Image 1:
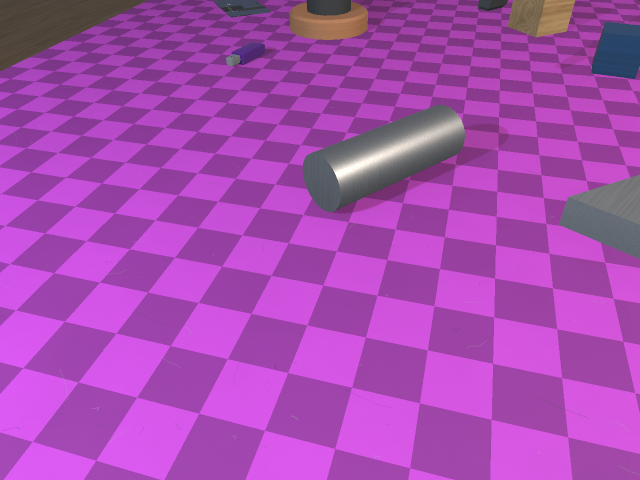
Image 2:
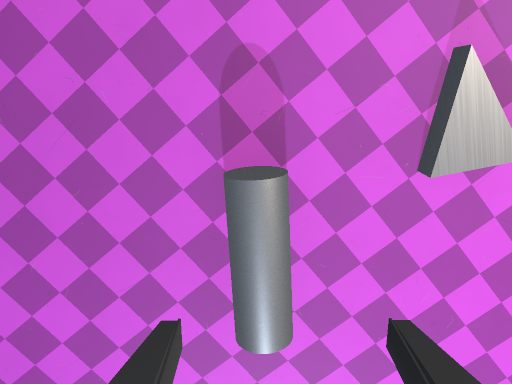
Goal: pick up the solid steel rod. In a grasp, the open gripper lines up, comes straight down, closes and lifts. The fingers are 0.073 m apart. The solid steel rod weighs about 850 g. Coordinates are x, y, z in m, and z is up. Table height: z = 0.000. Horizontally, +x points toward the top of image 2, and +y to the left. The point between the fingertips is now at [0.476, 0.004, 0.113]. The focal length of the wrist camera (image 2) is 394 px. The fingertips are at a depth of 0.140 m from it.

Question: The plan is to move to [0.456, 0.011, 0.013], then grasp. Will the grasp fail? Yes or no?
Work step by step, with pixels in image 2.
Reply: Open fingertips: [202, 261] and [321, 261]
Their height above the table: 0.013 m
Way in: clear.
The fingers overlap it by 0.023 m from their tips.
Width at the pads: 0.037 m
Once gripped, the pads press on it head-on.
Weight: about 850 g
Center of mass: [260, 258], 0.004 m horizontally from the middle of where it's gripped
The pads can hold that.
Answer: No

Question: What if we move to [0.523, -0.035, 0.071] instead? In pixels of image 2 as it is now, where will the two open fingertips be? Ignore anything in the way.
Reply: [286, 177] and [458, 177]
